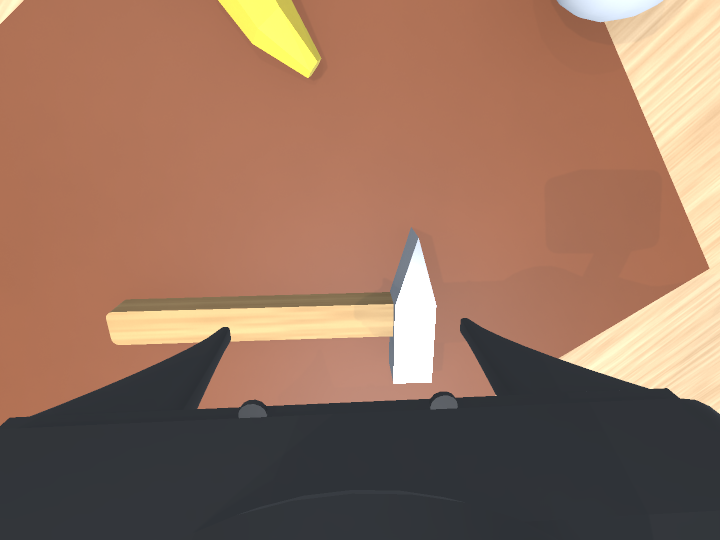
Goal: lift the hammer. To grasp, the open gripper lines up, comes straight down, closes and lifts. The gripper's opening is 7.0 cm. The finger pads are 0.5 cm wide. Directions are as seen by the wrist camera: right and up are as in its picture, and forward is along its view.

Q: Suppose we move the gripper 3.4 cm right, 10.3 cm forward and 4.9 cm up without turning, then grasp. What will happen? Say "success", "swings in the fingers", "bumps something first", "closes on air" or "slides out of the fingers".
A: closes on air

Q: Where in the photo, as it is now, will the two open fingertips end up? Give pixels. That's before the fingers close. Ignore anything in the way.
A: [351, 216] and [475, 213]

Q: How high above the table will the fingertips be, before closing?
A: 0.9 cm

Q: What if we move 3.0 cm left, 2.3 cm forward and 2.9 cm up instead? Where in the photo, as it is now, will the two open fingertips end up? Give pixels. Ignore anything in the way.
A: [167, 241] and [361, 235]

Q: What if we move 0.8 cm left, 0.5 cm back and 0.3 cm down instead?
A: [199, 346] and [438, 336]

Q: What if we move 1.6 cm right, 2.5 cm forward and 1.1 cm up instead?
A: [295, 292] and [485, 286]

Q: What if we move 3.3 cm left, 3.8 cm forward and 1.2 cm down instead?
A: [178, 348] and [354, 341]
